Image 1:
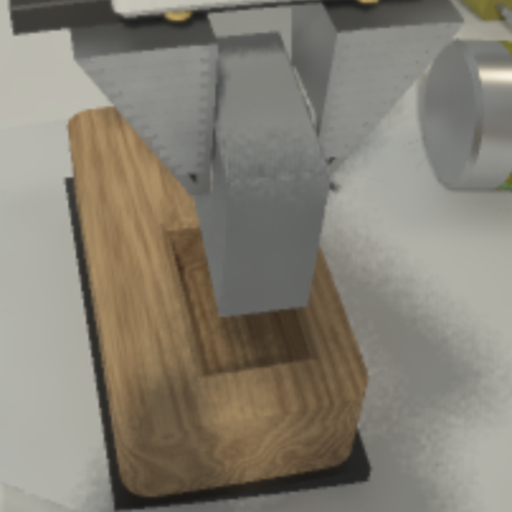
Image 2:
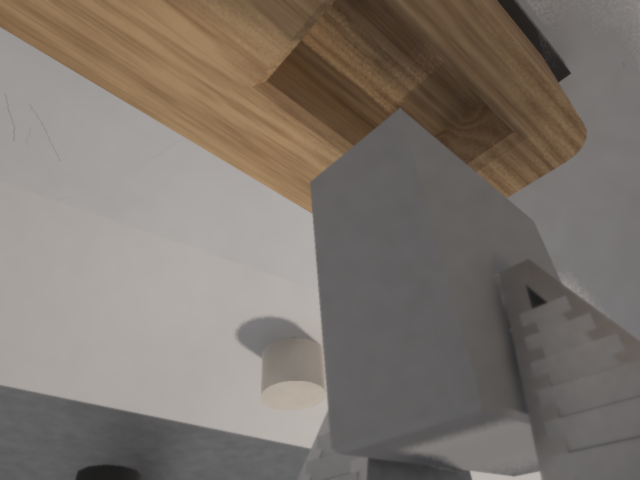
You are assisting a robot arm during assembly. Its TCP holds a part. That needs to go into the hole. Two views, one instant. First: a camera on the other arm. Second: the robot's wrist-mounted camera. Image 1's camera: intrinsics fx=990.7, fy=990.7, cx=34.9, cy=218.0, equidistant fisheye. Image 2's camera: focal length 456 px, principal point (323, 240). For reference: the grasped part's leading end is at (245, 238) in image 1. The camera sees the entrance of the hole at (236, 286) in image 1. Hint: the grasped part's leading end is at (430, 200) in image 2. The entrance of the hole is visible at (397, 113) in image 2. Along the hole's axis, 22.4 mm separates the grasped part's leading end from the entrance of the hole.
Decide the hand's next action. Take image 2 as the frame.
Swing the part's back end 3° left and 5° toward the camera, pivoting on its leading end. Shift the part 3.0 mm left and 4.7 mm toward the camera. Then guide it straight in.
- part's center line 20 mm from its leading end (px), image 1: (250, 180)
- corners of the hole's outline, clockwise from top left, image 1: (167, 225), (263, 212), (312, 353), (203, 370)
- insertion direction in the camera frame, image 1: [0.11, 0.72, 0.69]
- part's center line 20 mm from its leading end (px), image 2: (457, 294)
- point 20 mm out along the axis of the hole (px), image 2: (408, 176)
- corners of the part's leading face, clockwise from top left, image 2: (315, 178), (398, 110), (528, 218), (451, 260)
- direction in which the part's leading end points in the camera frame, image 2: [-0.08, -0.80, 0.59]
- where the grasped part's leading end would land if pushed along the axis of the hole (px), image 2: (414, 127)
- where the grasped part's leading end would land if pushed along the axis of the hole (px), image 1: (241, 302)

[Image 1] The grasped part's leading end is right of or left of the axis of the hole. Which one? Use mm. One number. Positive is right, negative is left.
1.5
